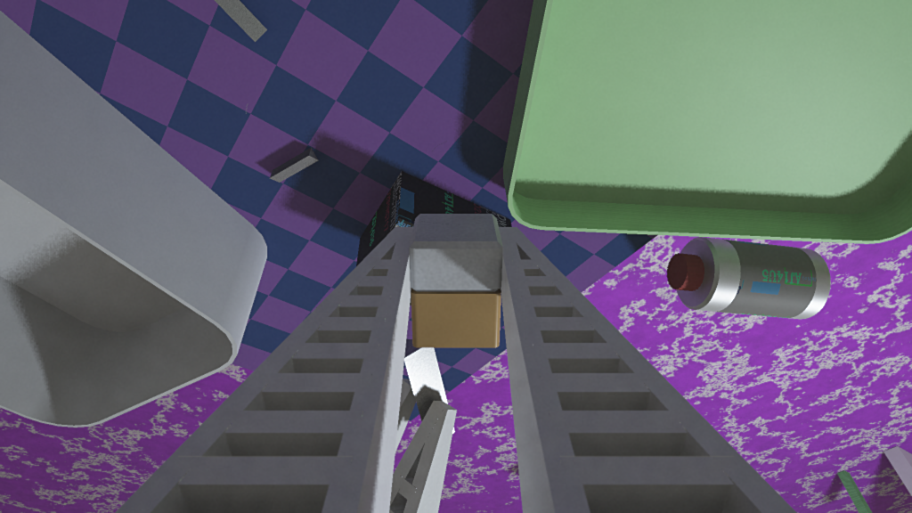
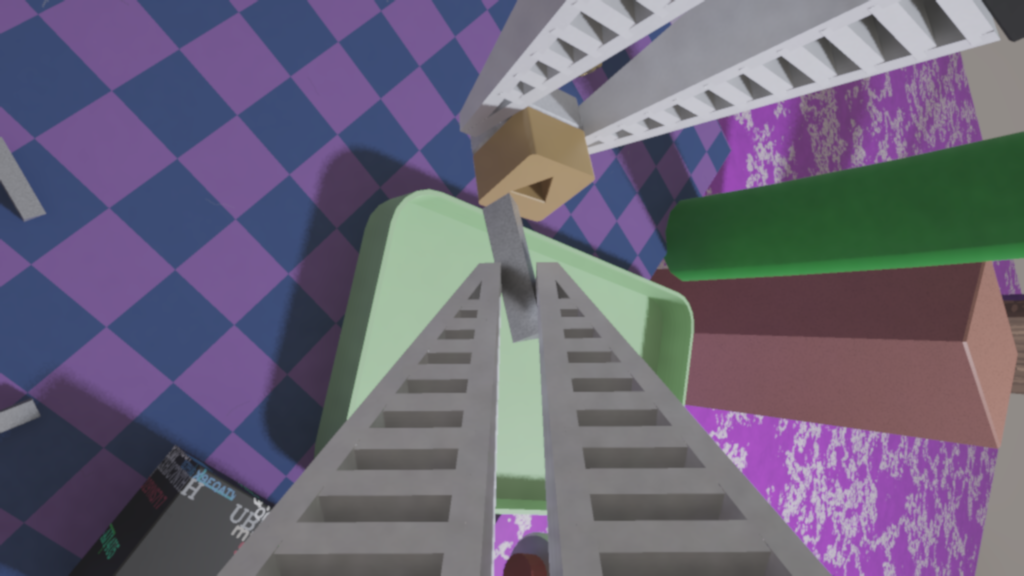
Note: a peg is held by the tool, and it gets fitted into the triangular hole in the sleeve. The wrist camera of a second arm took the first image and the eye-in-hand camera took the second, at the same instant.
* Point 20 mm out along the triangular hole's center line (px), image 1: [455, 395]
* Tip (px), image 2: [502, 202]
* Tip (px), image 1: [412, 346]
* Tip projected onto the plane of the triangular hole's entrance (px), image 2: [499, 178]
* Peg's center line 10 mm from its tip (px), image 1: [421, 378]
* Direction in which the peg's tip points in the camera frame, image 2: [-0.22, -0.94, 0.25]
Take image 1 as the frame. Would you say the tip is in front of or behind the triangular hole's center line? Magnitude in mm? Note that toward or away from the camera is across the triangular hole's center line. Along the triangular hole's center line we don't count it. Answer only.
0.7 mm behind
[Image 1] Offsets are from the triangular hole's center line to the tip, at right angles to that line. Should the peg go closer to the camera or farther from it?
Closer
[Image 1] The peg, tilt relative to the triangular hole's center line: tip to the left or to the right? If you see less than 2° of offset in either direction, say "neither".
Left
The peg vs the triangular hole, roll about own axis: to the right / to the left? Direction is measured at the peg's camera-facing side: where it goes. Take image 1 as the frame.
Left
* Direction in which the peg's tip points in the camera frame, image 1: [-0.18, -0.88, -0.45]
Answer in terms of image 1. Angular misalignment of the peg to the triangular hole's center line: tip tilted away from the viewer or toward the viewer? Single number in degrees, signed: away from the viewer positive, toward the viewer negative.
-4
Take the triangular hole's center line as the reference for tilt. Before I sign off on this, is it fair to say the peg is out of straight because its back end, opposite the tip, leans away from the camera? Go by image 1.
Yes
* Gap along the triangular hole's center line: 6.0 mm
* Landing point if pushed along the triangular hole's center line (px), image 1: [412, 323]
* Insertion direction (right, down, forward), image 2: [-0.13, -0.90, 0.42]
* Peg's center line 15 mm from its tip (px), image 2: [518, 268]
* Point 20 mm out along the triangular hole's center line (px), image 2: [550, 269]
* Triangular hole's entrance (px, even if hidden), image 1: [455, 324]
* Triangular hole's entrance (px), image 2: [536, 190]
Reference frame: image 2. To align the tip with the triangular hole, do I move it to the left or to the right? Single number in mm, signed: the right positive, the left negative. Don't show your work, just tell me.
+7.6
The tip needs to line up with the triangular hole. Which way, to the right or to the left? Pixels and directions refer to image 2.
Right
